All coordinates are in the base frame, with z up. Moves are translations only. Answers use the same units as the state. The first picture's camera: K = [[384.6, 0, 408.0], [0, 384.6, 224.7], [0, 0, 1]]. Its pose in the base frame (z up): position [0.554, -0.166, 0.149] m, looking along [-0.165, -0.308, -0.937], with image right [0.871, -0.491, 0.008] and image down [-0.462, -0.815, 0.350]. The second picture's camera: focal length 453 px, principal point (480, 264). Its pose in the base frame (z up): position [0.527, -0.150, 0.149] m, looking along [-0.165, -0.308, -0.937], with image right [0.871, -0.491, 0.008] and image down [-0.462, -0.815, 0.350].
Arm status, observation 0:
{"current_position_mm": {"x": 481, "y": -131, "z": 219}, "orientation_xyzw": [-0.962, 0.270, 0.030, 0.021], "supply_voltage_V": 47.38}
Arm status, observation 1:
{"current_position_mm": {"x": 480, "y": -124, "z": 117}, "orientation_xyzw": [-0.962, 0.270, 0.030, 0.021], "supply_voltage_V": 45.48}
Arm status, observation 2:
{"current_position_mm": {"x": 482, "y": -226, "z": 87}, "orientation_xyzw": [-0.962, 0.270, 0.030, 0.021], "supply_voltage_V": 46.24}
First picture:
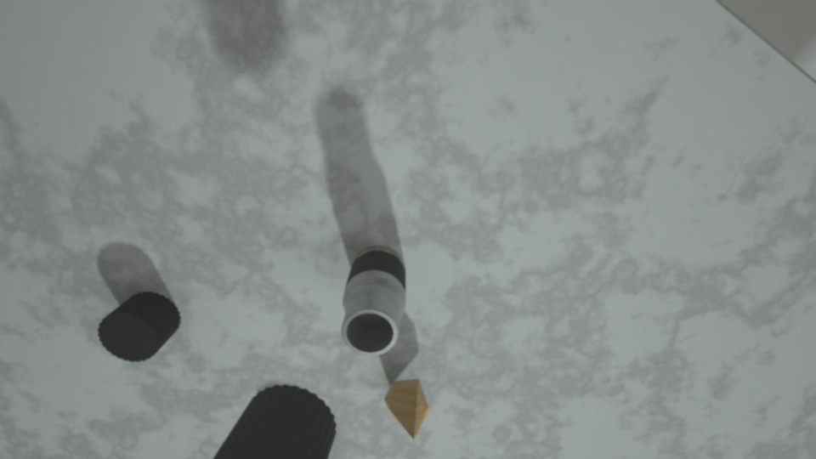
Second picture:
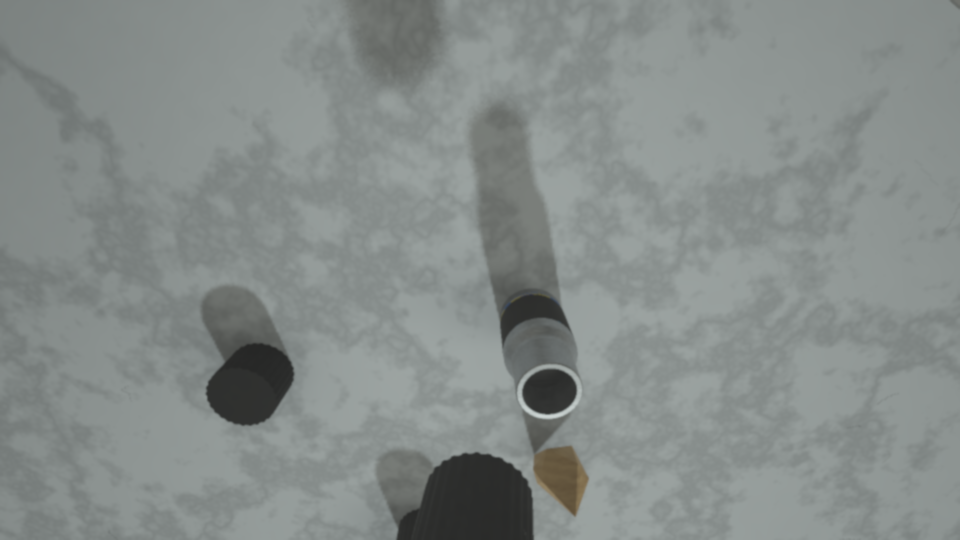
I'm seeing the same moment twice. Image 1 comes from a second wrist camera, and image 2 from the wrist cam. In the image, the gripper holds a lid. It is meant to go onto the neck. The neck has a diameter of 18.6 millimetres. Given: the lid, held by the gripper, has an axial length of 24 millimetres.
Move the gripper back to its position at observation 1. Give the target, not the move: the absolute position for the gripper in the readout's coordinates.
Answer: {"x": 480, "y": -124, "z": 117}
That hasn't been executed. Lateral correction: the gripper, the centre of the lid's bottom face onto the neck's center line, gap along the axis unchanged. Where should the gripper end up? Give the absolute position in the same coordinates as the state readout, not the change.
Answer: {"x": 504, "y": -226, "z": 87}
